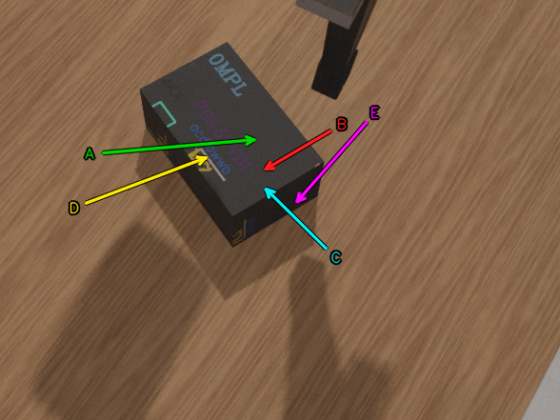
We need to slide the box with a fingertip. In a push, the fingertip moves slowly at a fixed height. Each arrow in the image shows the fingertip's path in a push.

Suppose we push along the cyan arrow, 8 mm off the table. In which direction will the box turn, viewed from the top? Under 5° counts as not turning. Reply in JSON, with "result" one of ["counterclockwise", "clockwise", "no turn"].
{"result": "no turn"}
